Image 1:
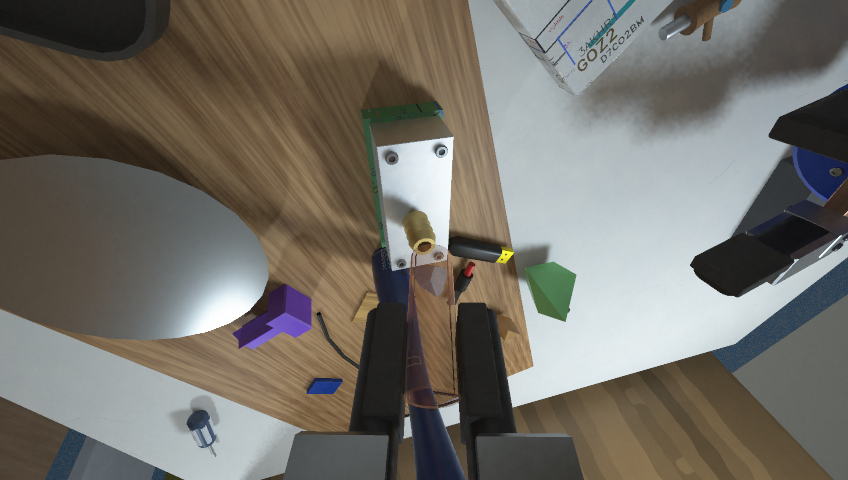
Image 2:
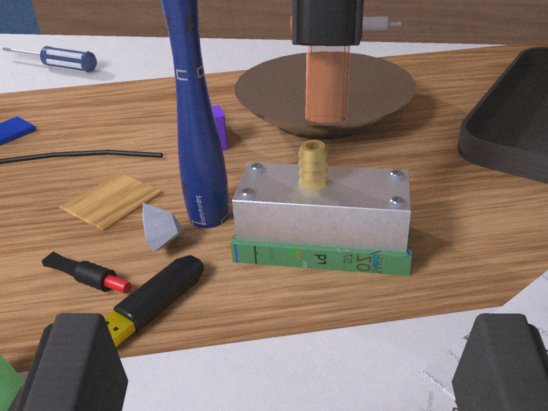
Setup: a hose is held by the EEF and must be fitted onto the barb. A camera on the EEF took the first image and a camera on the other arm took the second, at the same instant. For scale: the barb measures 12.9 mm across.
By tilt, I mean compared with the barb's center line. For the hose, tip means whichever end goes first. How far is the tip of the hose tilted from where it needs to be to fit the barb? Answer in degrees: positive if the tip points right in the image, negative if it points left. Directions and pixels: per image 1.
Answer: +15°
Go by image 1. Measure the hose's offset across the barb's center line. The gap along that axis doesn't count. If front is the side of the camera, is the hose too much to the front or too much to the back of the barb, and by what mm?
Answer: Too much to the front, 5.3 mm.
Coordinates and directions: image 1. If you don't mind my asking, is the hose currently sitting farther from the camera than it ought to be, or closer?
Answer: closer
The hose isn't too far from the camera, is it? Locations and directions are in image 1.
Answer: No, it isn't.
